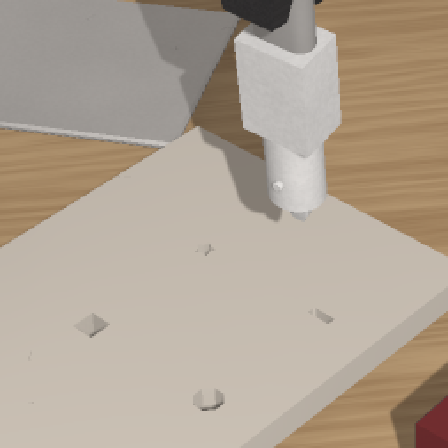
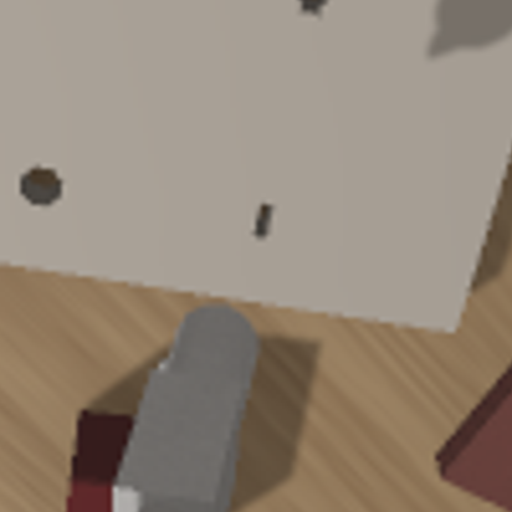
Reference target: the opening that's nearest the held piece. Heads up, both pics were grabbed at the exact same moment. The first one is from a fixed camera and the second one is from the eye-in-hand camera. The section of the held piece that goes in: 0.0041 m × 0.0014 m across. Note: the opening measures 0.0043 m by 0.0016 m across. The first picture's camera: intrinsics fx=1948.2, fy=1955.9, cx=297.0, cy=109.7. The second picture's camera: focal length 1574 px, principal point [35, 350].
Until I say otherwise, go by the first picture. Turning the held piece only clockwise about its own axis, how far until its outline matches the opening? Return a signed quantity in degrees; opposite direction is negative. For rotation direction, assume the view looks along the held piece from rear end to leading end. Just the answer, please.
7
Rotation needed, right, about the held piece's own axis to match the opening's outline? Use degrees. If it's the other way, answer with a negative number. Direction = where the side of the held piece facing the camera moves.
-7
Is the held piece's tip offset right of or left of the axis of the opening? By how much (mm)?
Left, 3.1 mm
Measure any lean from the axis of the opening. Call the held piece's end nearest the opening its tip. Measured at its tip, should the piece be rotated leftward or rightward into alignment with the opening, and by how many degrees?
Leftward, 2°
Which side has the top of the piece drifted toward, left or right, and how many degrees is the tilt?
Left, 2°
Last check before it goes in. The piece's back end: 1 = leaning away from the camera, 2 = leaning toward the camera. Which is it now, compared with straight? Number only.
2
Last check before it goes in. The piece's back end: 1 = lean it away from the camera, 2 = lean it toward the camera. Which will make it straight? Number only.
1
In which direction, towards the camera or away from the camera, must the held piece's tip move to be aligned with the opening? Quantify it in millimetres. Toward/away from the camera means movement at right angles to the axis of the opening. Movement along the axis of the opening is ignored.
Away, 3.3 mm
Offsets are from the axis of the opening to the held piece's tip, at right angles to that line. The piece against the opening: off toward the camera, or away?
toward the camera
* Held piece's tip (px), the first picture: [299, 218]
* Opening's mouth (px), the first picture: [321, 315]
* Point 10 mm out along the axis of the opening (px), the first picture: [320, 266]
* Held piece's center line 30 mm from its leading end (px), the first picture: [287, 71]
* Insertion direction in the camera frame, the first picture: [0.02, 0.83, 0.56]
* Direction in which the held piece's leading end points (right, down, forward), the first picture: [0.06, 0.72, 0.69]
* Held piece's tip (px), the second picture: [225, 311]
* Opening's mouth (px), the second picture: [263, 220]
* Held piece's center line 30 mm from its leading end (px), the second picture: [174, 498]
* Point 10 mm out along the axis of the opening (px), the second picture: [266, 262]
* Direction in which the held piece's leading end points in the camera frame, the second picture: [0.24, -0.56, 0.79]
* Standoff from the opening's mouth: 22.1 mm
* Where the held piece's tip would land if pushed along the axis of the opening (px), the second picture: [224, 214]
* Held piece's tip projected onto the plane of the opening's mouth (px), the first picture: [302, 329]
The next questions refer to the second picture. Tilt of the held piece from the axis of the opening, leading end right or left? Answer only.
Right
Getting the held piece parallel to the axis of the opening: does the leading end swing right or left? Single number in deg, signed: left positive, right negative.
9
